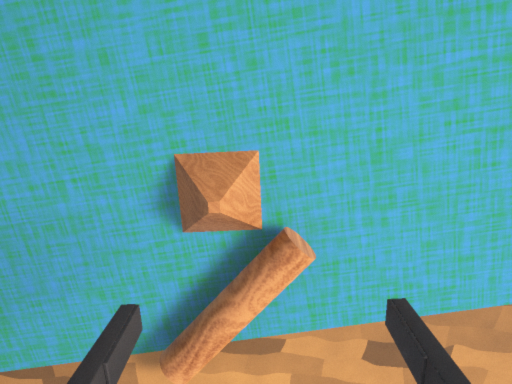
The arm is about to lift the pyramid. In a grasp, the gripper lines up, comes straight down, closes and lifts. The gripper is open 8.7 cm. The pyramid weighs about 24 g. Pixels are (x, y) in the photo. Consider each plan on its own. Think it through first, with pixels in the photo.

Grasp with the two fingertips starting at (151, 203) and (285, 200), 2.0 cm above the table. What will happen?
Way in: clear.
The fingers overlap it by 1.1 cm from their tips.
They meet a corner or a slope.
That's too steep for friction to hold.
Answer: It slips out of the fingers as they lift.

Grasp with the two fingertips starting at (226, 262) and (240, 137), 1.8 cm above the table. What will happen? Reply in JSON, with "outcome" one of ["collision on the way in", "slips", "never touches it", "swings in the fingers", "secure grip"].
Way in: clear.
The fingers overlap it by 1.1 cm from their tips.
They meet a corner or a slope.
That's too steep for friction to hold.
Answer: {"outcome": "slips"}
